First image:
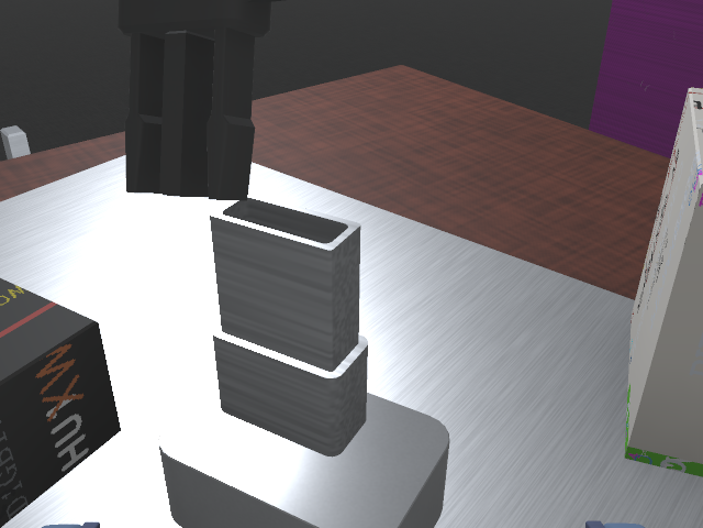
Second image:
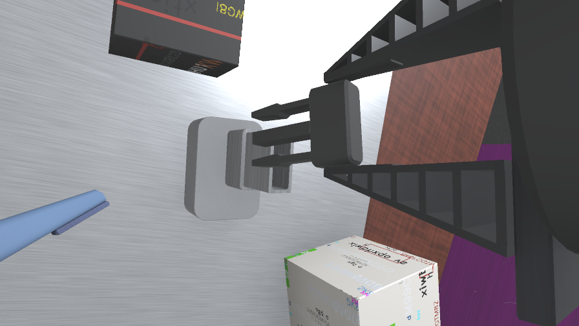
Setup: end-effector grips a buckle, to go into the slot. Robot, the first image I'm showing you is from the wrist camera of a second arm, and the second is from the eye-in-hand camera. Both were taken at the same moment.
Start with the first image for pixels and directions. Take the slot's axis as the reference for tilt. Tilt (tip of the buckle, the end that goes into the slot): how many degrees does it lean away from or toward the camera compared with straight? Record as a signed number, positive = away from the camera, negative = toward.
-24.5°
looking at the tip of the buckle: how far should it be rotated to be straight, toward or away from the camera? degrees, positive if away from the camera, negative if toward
+24.5°
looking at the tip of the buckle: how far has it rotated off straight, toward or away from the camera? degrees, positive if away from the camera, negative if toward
-24.5°
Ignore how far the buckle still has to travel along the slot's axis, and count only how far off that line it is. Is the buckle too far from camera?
No
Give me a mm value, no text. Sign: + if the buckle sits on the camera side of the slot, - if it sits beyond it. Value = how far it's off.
8.1
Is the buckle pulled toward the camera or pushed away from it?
pulled
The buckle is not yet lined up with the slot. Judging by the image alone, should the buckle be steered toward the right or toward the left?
Toward the right
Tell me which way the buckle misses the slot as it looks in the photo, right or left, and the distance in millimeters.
Left, 17.7 millimeters
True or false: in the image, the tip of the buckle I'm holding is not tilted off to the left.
False
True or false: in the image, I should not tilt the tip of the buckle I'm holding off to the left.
True
